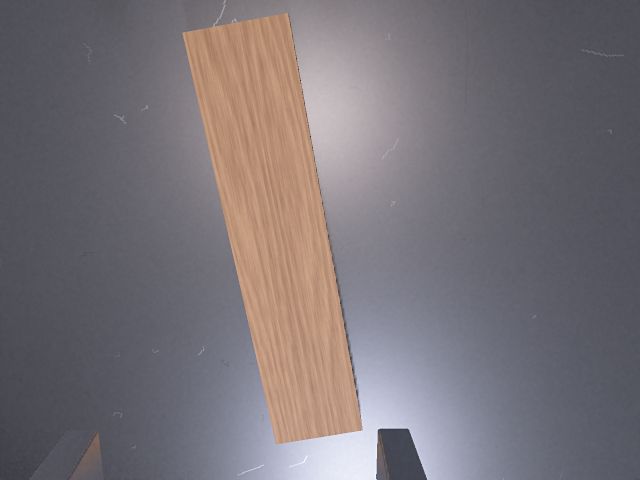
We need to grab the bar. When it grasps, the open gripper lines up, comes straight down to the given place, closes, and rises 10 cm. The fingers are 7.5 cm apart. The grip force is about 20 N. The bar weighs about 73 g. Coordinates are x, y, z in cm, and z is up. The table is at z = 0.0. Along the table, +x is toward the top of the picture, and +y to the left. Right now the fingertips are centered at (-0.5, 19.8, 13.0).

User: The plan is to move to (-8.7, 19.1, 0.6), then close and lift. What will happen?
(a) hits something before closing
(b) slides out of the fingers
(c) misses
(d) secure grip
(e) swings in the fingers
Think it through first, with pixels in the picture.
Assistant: Open fingertips: (214, 441) and (360, 440)
Their height above the table: 0.6 cm
Way in: clear.
The fingers overlap it by 0.8 cm from their tips.
They meet a corner or a slope.
That's too steep for friction to hold.
Answer: b

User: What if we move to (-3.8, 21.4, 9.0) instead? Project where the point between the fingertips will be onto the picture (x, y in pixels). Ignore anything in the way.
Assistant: (209, 465)

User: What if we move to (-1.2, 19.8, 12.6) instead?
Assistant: (242, 469)

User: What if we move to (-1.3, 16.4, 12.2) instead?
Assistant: (359, 460)

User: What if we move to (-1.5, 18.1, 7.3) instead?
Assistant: (305, 380)

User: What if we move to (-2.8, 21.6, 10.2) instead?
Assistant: (195, 464)
